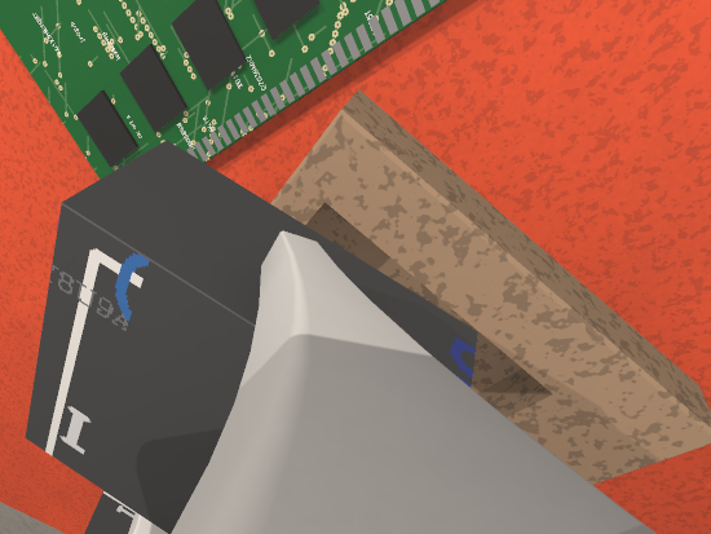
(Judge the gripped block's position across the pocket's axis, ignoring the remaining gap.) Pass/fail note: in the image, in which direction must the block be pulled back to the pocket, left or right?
Right
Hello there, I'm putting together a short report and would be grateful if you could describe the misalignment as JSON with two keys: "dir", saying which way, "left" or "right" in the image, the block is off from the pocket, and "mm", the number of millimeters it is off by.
{"dir": "left", "mm": 17}
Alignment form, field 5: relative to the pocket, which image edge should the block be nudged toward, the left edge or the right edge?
Right edge
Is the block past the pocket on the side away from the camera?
No
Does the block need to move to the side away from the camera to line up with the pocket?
Yes
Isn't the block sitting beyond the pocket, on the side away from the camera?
No
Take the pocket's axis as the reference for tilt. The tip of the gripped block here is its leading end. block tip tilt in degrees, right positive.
2
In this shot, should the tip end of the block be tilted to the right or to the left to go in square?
It should be tilted to the left.
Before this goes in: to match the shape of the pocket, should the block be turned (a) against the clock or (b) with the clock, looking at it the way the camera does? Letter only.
b
